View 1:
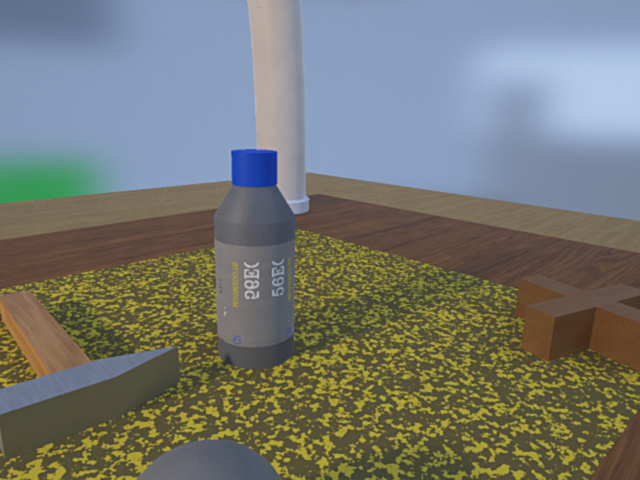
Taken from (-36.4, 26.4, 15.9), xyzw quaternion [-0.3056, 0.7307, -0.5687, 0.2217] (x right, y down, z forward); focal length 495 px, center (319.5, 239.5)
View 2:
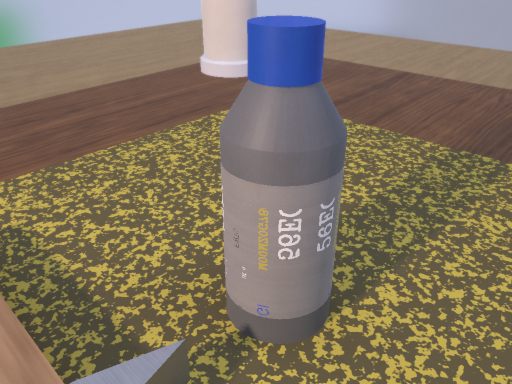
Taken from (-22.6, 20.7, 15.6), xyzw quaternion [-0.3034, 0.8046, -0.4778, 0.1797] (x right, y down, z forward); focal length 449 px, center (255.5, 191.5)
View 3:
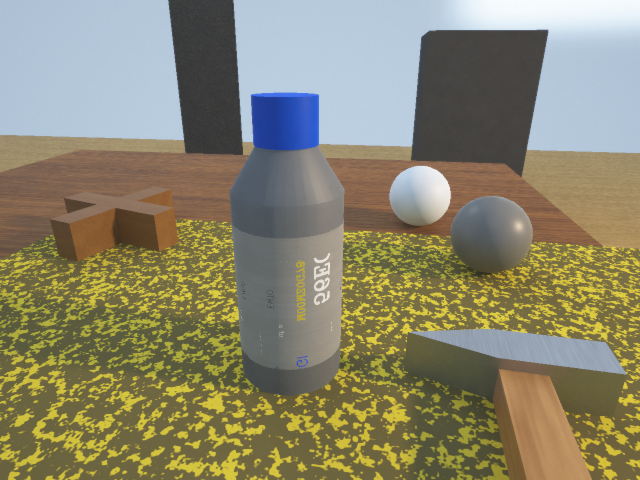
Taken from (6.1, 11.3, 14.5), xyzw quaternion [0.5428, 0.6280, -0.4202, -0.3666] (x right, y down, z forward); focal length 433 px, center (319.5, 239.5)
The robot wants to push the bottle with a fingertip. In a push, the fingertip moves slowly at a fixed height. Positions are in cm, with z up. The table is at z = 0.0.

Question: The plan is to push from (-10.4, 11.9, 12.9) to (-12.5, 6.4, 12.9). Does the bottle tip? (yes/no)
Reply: yes

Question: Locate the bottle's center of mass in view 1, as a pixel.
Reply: (255, 270)
